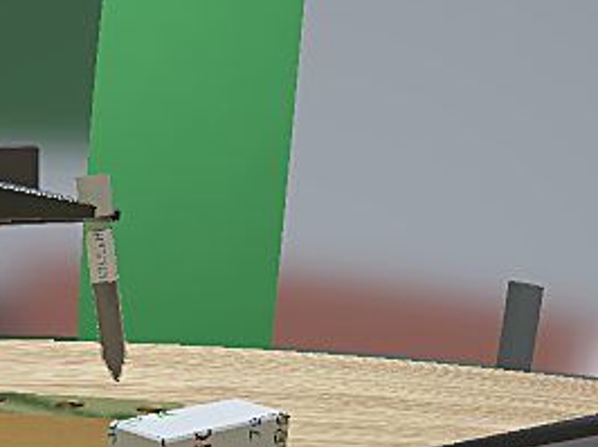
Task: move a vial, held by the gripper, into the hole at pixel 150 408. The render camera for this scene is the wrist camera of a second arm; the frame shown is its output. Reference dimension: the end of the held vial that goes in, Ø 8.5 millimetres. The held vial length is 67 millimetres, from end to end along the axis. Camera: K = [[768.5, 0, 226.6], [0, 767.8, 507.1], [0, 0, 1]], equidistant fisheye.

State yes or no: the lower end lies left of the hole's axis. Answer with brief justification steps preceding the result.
Lower end at [117, 380], hole at [150, 408]
Gap along the axis ≈ 10.3 mm
Pushed straight in, it lands at [115, 410]
Its miss has a component of 35.1 px left
Scale that way ≈ 2.97 px/mm
Offset = 35.1 / 2.97 = 11.8 mm
=> yes
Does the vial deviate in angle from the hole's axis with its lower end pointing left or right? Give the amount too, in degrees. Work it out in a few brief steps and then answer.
Lower end at [117, 380]
50 mm back along its center line: [98, 229]
If it were straight, that would be at [126, 228]
The difference has a component of 27.6 px left
At about 3.16 px/mm, that's 27.6 / 3.16 = 8.7 mm
Its back end leans asin(8.7 / 50) = 10° that way, so its lower end points right
=> right, 10°
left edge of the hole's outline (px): [135, 408]
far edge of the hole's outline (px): [150, 405]
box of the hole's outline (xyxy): [135, 405, 165, 412]
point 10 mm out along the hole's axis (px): [152, 380]
